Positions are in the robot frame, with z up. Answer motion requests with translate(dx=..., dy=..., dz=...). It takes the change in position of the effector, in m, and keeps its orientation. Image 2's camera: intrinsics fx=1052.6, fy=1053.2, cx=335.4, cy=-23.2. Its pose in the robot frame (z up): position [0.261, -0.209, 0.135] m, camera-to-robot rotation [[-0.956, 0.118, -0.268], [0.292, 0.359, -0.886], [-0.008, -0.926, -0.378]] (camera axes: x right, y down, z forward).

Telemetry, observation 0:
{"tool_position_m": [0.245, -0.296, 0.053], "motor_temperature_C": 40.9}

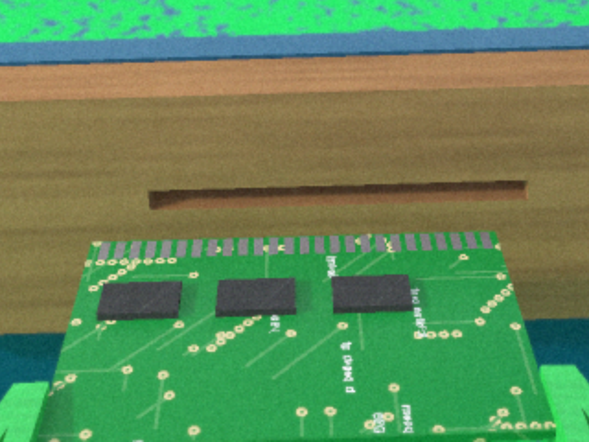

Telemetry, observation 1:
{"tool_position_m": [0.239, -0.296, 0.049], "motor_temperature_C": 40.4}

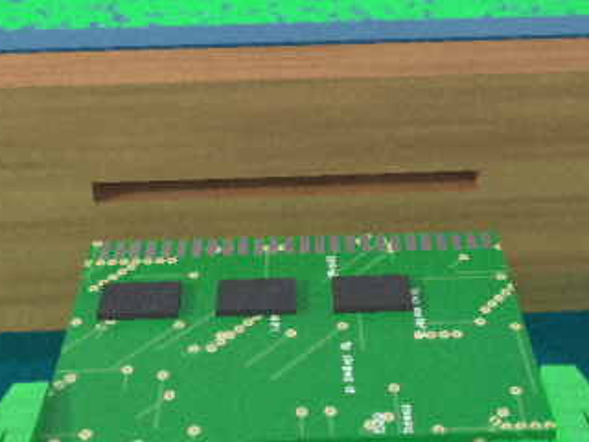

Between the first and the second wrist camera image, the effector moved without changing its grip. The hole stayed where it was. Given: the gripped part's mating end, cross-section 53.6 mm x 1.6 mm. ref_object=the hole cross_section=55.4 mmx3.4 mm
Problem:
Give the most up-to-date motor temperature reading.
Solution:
40.4 C
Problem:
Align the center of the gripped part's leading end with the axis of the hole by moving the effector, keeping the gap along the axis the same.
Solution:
translate(dx=0.001, dy=0.000, dz=0.001)
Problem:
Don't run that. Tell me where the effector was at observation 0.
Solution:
[0.245, -0.296, 0.053]
